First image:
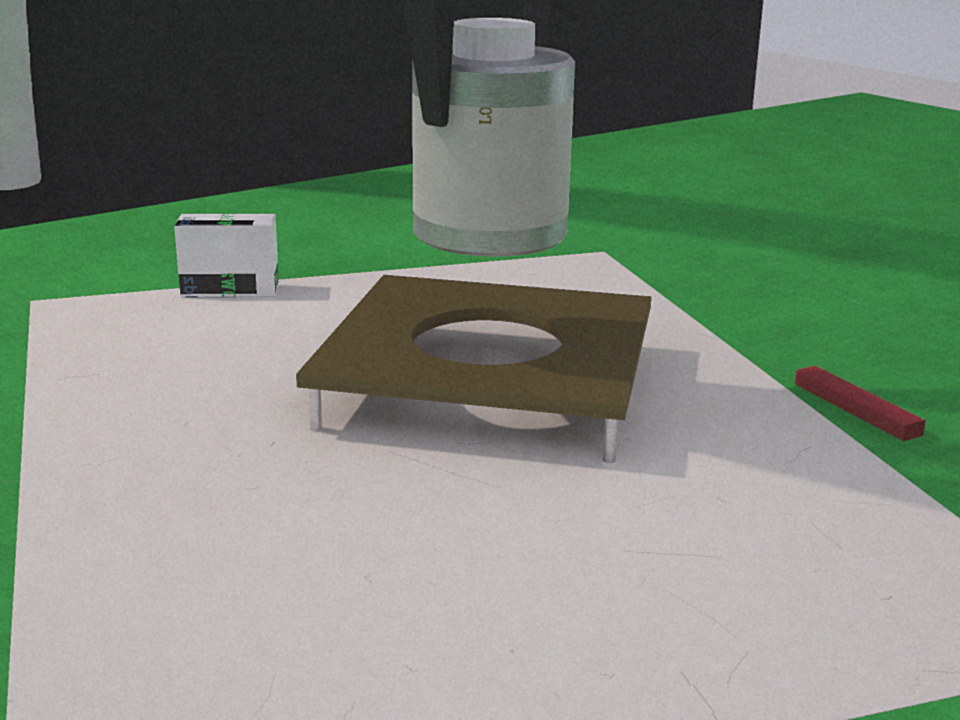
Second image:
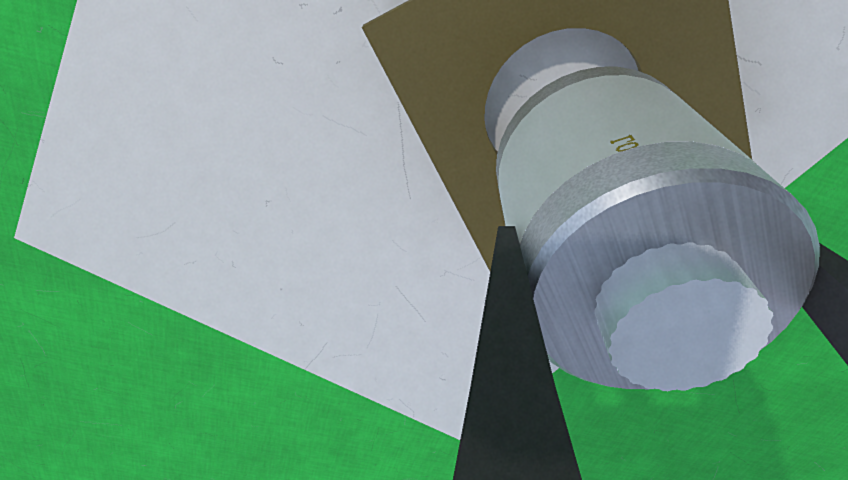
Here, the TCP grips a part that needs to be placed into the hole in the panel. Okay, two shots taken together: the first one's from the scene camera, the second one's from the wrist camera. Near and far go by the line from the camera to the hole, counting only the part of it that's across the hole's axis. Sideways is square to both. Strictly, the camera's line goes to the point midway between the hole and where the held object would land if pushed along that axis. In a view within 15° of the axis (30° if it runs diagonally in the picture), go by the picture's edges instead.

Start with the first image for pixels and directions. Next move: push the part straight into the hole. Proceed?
Yes. It's lined up and straight, so guide it straight in.
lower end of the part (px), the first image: (490, 234)
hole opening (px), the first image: (487, 334)
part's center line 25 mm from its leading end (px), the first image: (491, 175)
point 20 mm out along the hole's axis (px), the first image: (488, 290)
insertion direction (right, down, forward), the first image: [-0.01, 0.92, 0.39]
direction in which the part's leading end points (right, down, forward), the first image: [-0.02, 0.92, 0.38]
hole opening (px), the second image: (563, 111)
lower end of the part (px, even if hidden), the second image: (589, 159)
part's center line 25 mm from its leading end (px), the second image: (608, 195)
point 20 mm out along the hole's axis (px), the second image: (574, 130)
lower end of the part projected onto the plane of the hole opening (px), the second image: (563, 112)
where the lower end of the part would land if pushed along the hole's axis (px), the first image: (488, 335)
